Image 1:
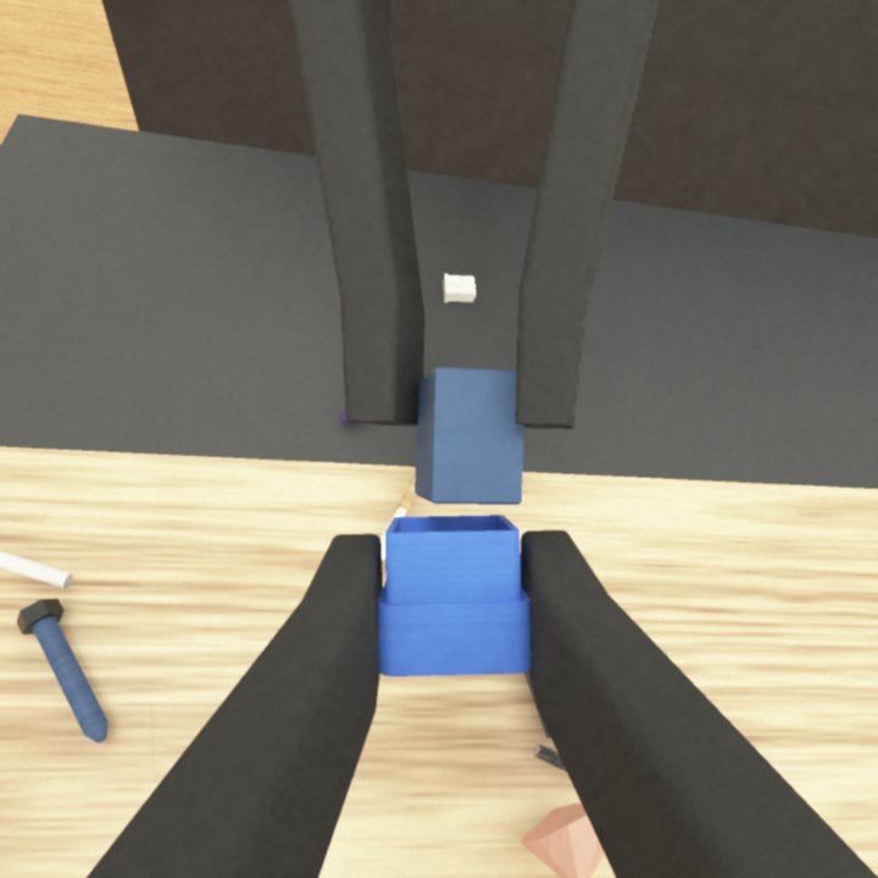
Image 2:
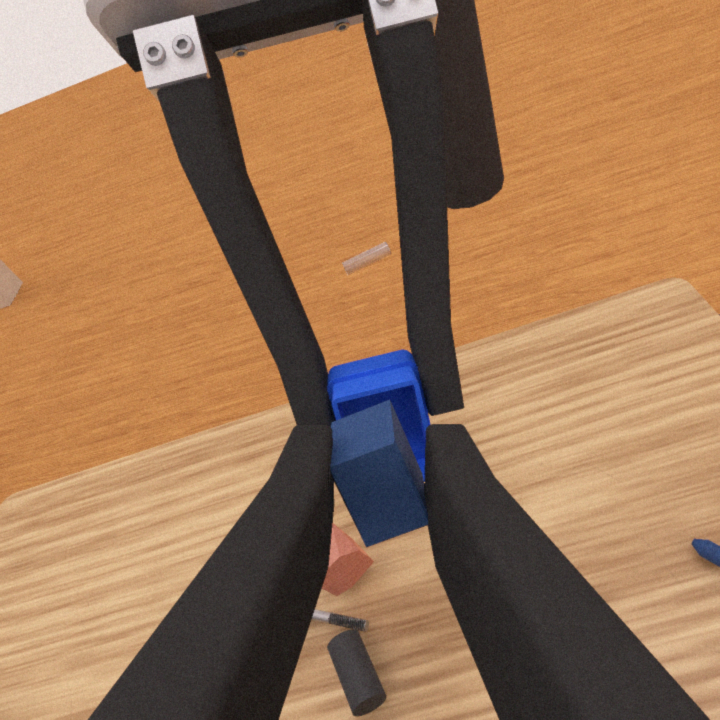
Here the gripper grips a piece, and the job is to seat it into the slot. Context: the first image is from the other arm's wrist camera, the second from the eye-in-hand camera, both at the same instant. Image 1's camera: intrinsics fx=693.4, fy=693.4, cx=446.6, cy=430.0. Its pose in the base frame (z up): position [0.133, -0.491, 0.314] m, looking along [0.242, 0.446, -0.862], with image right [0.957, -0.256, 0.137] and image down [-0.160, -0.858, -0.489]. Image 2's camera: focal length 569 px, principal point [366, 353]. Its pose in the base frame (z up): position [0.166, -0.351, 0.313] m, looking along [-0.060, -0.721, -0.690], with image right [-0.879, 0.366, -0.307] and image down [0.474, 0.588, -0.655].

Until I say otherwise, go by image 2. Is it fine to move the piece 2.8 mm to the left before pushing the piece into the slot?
No. That move goes the wrong way. Tilt the piece's back end 2.6° to the right, pivoting on its leading end. Twist it 9.3° clockwise, as seen from its back end. Shift the piece 2.8 mm to the right. Then push it straight in.
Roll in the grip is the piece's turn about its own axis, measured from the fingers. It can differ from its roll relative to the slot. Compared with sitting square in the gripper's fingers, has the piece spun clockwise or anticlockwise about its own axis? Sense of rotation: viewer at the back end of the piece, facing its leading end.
anticlockwise
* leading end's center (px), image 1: [464, 500]
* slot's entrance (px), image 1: [450, 523]
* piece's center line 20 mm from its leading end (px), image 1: [466, 396]
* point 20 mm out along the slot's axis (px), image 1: [448, 420]
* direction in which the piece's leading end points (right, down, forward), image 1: [-0.03, 1.00, -0.03]
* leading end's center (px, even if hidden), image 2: [377, 447]
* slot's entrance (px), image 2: [386, 439]
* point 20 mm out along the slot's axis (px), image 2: [393, 476]
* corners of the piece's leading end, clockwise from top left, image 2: [334, 422], [388, 401], [419, 471], [367, 490]
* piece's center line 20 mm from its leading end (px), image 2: [379, 486]
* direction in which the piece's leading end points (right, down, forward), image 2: [0.00, -0.29, 0.96]
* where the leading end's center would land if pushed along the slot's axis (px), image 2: [376, 440]
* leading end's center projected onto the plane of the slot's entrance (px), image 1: [464, 523]
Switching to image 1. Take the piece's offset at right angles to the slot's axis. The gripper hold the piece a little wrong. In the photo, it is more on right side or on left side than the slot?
Right side
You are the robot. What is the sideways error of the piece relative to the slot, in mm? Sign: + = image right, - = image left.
+2.7 mm
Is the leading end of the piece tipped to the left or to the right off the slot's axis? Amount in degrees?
left, 2.6°
